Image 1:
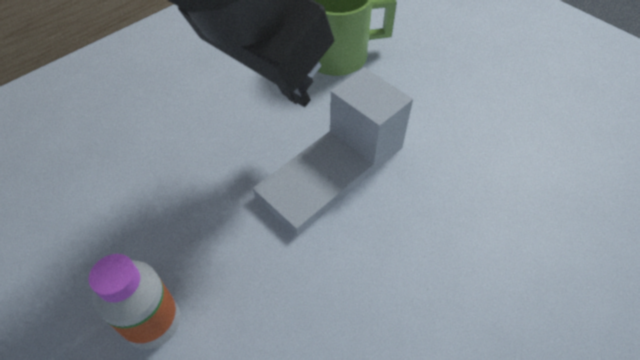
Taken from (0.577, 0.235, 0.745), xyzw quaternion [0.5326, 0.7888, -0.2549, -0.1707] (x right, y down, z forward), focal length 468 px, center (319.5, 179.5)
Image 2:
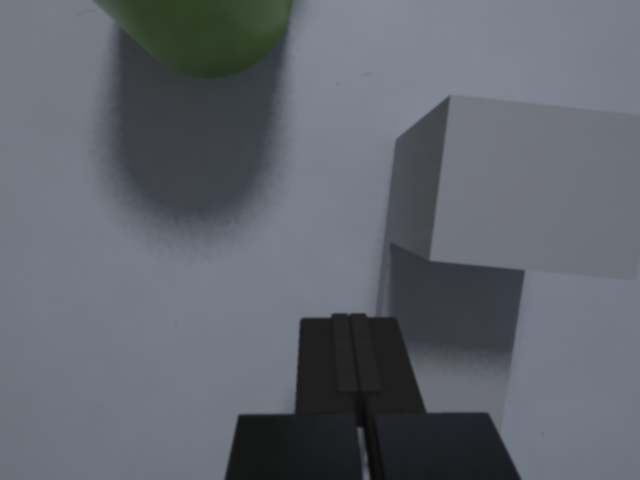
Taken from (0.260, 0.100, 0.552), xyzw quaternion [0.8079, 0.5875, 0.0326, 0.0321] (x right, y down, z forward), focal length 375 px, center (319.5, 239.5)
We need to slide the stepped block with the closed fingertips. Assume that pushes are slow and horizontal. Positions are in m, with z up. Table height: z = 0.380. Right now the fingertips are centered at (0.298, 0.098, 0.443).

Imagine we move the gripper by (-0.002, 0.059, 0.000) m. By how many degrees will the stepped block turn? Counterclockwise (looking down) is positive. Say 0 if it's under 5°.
0

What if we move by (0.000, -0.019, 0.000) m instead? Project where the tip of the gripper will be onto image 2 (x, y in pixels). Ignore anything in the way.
(286, 349)

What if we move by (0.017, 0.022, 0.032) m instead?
(479, 422)

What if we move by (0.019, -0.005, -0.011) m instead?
(347, 377)

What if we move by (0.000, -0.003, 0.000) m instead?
(337, 333)

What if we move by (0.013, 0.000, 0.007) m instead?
(364, 383)

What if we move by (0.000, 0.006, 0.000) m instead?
(368, 323)

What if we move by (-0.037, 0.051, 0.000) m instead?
(479, 156)
